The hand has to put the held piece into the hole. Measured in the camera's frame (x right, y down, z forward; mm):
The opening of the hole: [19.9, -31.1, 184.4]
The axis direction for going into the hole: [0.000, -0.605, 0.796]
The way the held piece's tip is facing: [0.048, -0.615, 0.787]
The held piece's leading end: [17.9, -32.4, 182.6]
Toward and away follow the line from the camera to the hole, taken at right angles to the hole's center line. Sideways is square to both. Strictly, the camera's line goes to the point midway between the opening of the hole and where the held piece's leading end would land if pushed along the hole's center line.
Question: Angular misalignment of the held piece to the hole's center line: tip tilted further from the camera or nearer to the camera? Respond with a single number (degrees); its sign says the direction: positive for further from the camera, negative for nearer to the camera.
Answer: 0

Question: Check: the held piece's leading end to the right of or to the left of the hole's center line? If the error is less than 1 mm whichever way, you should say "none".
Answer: Left

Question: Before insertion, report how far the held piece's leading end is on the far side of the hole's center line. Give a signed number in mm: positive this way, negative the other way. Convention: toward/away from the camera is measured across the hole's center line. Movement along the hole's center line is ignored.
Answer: -2.5

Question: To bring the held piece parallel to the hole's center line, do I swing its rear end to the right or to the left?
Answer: Right
